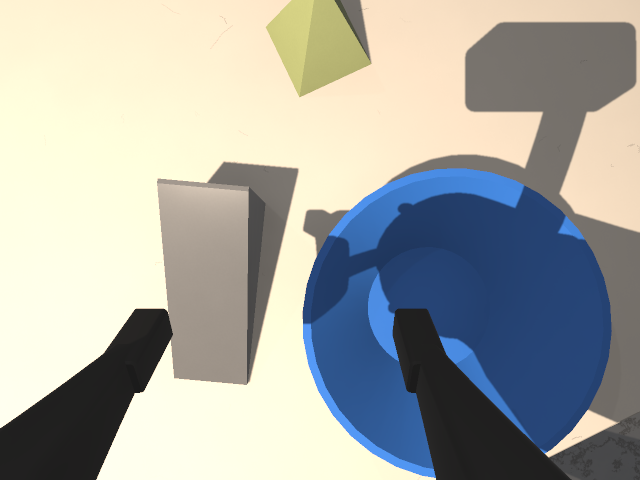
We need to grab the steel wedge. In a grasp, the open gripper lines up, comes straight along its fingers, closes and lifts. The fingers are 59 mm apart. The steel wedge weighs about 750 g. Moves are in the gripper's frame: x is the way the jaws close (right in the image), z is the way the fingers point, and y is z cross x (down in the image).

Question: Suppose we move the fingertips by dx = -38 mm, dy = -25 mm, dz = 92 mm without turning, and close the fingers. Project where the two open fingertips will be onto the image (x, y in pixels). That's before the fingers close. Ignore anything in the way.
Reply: (149, 145) and (278, 145)

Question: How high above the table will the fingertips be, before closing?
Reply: 35 mm

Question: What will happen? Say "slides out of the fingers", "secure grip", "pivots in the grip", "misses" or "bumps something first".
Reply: misses
